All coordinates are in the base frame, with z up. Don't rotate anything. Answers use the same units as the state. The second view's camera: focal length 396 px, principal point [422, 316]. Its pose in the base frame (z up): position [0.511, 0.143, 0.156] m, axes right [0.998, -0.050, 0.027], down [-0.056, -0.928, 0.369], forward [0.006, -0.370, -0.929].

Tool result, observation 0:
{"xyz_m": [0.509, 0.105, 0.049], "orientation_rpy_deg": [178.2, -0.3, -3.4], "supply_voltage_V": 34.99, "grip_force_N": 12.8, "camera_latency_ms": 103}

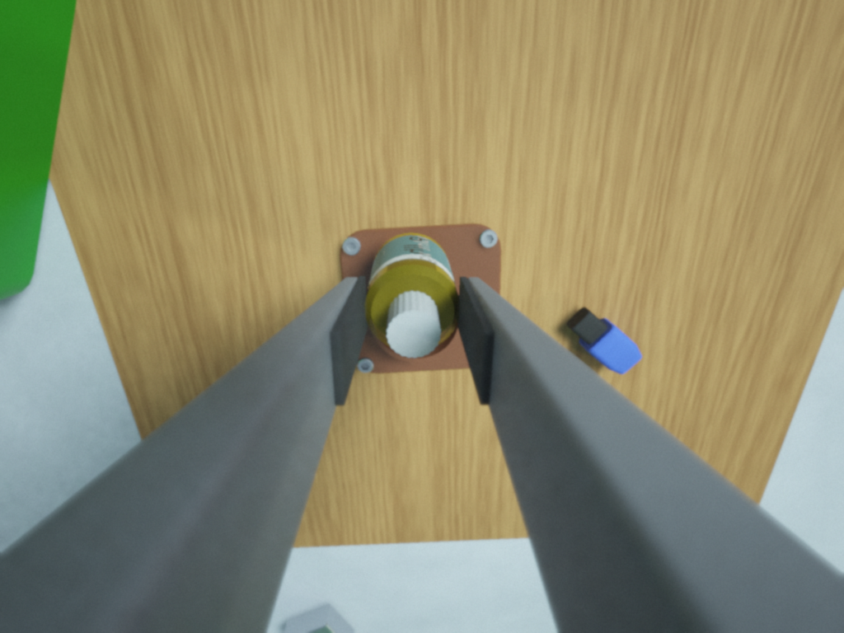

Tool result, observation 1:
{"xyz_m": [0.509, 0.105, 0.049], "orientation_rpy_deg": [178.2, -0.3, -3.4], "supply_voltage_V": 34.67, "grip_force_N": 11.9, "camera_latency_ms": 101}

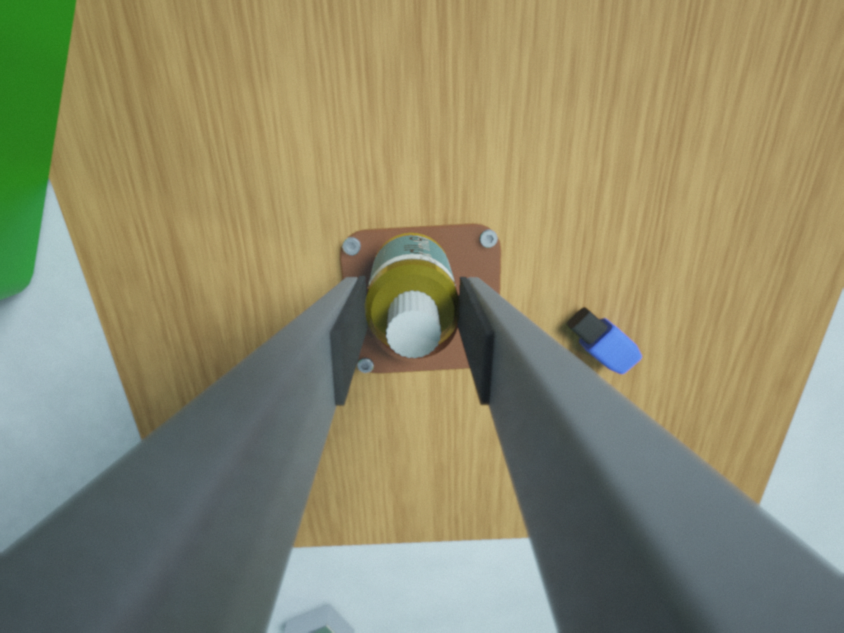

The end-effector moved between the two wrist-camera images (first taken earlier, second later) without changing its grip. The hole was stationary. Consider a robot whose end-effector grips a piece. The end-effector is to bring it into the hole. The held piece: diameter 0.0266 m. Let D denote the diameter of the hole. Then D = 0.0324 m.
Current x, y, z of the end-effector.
[0.509, 0.105, 0.049]
